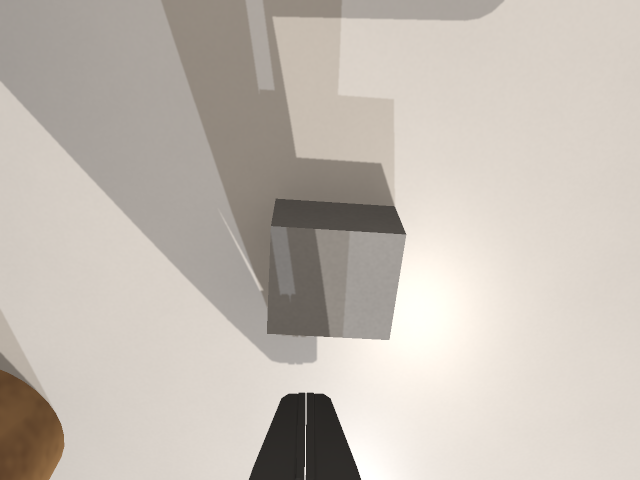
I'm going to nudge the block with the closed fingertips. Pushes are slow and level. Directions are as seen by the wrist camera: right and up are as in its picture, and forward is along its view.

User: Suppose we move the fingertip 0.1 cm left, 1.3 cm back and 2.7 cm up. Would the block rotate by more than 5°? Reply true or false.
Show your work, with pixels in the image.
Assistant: The push goes from (306, 402) to (299, 277).
In the image, it goes mostly up.
The center of mass is at (332, 268). Projected to the push's height, it's at (332, 274).
The push's line passes left of the center of mass.
Pushing up, left of the center of mass, turns it clockwise.
Answer: true
